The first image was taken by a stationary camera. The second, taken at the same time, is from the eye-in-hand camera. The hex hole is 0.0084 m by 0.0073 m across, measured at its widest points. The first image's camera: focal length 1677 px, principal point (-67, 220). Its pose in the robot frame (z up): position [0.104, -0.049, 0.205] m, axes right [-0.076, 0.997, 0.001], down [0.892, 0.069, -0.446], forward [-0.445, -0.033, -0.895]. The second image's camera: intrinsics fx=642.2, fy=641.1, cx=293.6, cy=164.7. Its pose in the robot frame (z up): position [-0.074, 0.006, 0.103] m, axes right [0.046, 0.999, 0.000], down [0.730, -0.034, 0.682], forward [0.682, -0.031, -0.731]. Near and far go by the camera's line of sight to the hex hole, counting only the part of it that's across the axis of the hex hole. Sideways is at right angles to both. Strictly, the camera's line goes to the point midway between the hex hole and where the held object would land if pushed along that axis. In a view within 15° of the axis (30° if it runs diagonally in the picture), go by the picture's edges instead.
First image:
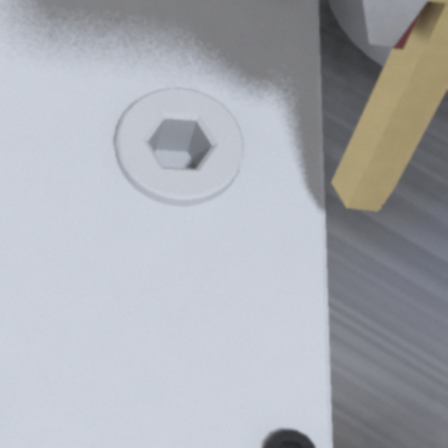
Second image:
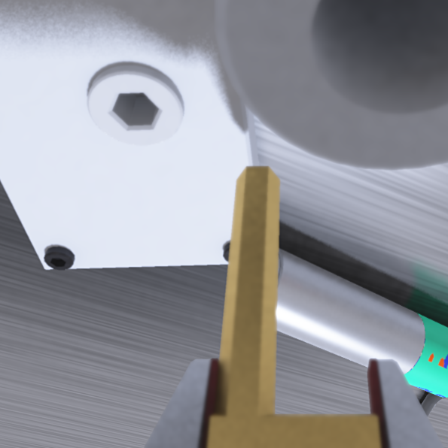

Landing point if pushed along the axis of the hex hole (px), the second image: (260, 147)
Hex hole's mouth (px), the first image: (180, 141)
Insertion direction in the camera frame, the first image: [0.00, 0.45, 0.90]
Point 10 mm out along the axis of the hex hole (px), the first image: (191, 102)
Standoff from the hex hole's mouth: 8.1 mm

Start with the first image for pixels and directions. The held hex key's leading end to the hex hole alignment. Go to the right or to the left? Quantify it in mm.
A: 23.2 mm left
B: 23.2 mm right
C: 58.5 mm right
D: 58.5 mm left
A

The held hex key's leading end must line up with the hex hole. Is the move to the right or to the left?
Left
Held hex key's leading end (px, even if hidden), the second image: (258, 177)
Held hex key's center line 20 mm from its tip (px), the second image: (252, 268)
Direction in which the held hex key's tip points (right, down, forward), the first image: [0.00, 0.45, 0.90]

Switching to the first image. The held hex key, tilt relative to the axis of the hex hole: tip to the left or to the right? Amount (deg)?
0.0°

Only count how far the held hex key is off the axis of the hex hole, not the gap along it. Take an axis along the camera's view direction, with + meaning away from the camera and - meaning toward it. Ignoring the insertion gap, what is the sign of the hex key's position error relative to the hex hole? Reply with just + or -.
-
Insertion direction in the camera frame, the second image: [0.00, -0.68, 0.73]
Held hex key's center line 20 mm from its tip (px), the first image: (402, 105)
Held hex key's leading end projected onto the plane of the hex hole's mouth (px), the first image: (347, 216)

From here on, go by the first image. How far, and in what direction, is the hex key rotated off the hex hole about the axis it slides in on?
2.6 degrees clockwise

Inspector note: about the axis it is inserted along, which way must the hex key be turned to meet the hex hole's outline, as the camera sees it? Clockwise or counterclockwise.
counterclockwise
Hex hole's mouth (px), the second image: (134, 111)

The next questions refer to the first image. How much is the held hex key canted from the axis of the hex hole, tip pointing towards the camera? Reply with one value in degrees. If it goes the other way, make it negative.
0.0
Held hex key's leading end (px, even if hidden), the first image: (361, 187)
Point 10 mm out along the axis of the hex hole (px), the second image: (124, 149)
